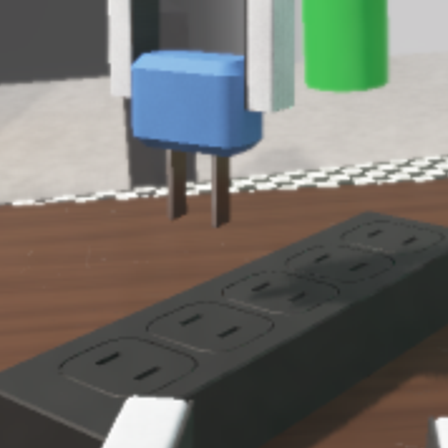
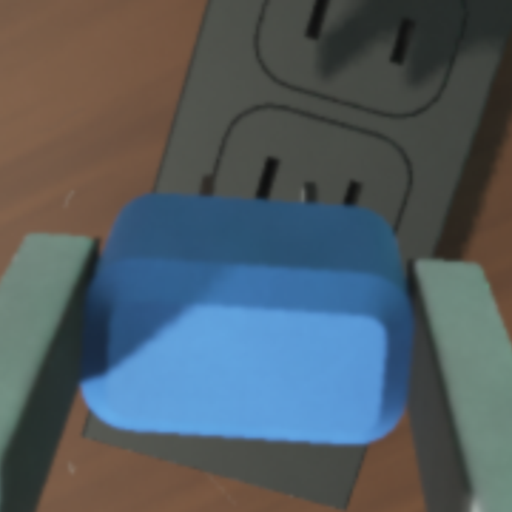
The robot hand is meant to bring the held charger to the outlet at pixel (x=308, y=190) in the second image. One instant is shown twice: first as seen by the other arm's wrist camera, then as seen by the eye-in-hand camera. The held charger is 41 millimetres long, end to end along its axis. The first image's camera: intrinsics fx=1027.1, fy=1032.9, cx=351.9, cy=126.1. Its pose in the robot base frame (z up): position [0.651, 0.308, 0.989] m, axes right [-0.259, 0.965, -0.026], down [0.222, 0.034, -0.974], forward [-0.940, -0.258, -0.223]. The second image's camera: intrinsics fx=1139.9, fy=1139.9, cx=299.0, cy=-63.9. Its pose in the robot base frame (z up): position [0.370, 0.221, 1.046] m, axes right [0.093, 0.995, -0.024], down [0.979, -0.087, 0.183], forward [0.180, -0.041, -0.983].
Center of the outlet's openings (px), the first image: [210, 325]
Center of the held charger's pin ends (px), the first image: [199, 221]
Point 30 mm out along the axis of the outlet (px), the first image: [202, 206]
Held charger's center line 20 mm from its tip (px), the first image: [198, 141]
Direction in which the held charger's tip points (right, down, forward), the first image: [-0.02, 0.98, 0.20]
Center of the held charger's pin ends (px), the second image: [258, 201]
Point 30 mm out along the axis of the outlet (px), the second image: [305, 290]
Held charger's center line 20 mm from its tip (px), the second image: [253, 269]
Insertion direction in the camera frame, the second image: [0.02, -0.18, 0.98]
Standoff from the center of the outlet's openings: 23.0 mm
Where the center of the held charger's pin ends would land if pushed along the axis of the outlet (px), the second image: [267, 136]
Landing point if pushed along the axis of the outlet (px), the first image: [204, 309]

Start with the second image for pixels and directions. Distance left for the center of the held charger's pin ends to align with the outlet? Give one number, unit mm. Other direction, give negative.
-6.8

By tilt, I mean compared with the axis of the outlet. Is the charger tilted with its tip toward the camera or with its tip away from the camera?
It's tilted 3° with its tip away from the camera.

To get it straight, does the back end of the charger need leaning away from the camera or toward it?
Away from the camera

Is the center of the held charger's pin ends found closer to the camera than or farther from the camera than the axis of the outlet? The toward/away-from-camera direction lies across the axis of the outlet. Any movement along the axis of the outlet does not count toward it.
Closer

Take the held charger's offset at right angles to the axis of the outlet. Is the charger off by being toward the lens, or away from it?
Toward the lens, 7.8 mm.

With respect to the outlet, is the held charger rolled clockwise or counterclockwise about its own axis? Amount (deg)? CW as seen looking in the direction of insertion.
12° counterclockwise

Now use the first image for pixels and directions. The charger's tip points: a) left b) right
a

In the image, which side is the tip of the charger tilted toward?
Left
